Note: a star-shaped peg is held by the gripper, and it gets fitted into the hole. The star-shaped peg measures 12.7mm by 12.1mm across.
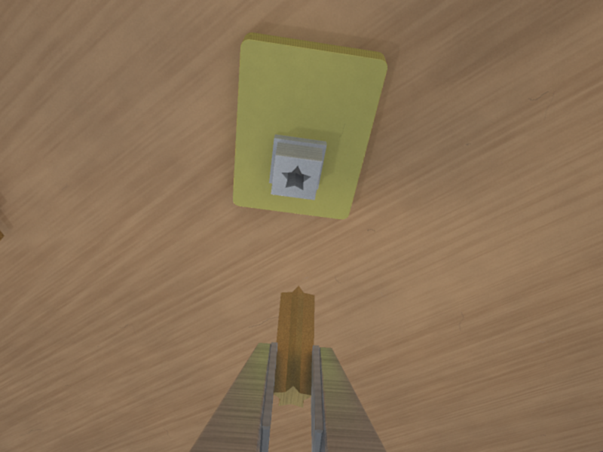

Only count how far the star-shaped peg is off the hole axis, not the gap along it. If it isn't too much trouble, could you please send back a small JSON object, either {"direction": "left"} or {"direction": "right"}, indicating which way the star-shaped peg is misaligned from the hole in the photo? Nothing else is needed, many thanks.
{"direction": "right"}
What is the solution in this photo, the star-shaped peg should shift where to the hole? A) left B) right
A
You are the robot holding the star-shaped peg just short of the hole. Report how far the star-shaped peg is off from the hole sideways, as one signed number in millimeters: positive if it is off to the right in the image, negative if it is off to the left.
+4.2 mm
